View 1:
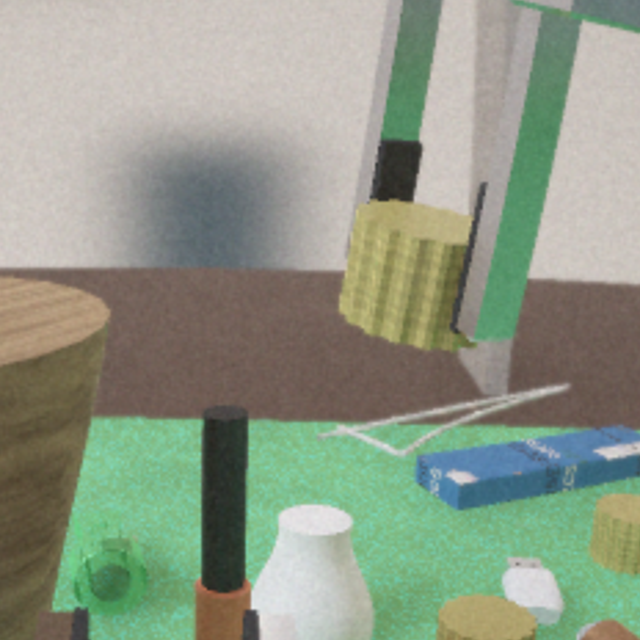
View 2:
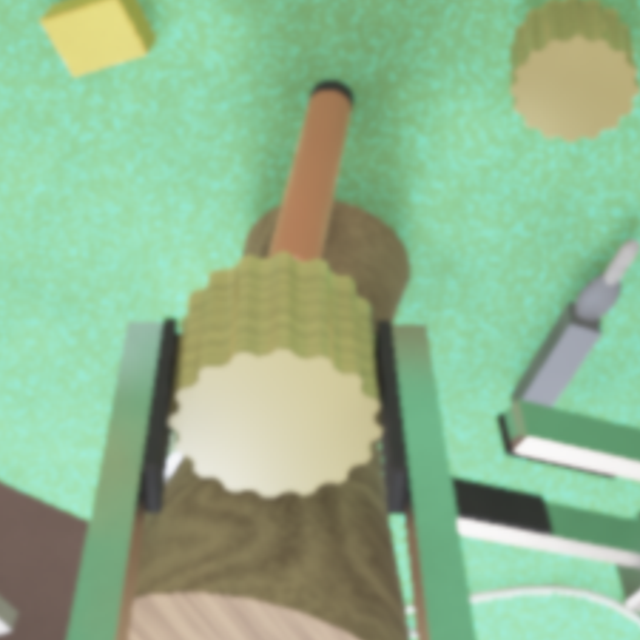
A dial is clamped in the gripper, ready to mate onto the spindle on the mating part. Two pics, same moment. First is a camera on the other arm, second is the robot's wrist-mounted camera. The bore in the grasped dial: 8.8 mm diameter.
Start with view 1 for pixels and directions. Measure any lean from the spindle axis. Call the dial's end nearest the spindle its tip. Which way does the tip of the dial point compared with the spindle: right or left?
Left
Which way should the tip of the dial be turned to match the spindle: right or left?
Right
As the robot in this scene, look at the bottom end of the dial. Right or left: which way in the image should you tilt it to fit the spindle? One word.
right
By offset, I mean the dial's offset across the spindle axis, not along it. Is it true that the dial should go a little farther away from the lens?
No
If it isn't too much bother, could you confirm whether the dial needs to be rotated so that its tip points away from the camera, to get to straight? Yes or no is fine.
No
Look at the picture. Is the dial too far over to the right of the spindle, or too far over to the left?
right
